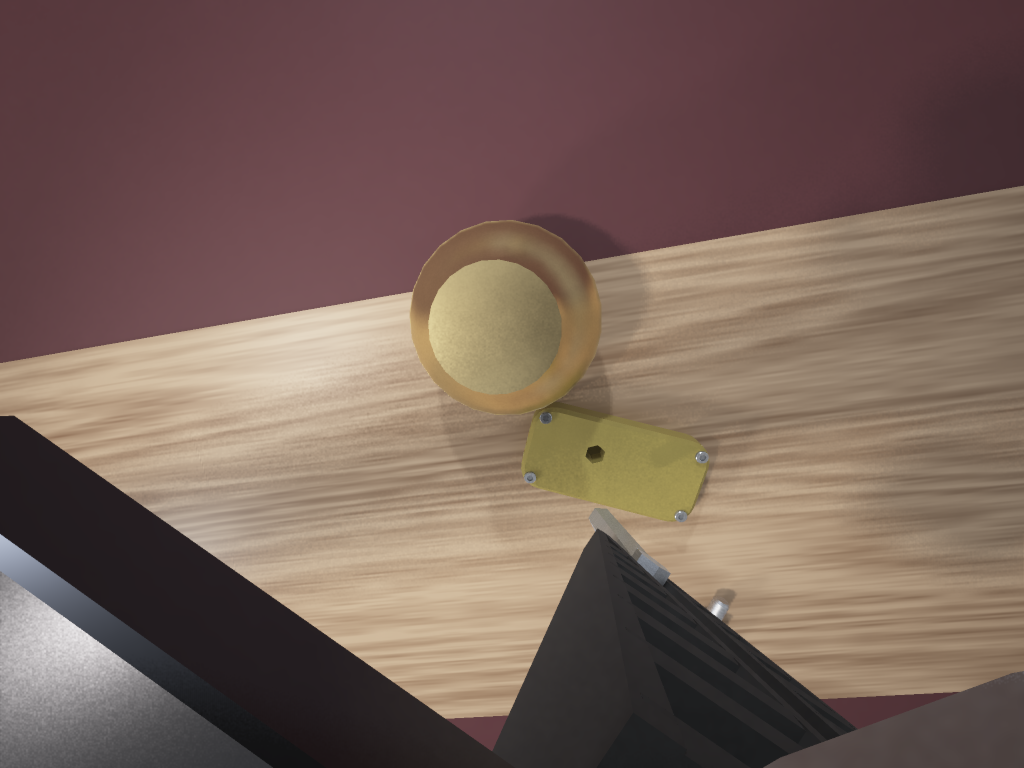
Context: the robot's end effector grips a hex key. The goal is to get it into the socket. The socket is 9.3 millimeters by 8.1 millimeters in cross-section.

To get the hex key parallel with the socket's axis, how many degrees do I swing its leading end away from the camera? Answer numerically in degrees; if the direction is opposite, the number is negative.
-16

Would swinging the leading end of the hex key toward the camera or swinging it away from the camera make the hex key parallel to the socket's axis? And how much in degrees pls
Toward, 16°

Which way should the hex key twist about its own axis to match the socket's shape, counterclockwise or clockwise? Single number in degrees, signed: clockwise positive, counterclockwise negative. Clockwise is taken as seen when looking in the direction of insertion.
-20

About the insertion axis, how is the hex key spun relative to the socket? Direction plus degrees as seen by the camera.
CW 20°

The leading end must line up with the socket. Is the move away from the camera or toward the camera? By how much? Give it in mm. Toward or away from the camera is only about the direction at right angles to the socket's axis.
Toward, 7 mm

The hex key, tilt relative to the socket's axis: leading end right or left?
Left

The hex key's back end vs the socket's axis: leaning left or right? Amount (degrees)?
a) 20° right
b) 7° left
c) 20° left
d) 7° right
d

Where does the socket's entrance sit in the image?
(595, 454)

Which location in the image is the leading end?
(600, 518)

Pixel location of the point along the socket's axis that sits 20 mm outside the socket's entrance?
(599, 472)

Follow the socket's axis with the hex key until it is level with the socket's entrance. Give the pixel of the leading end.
(590, 470)
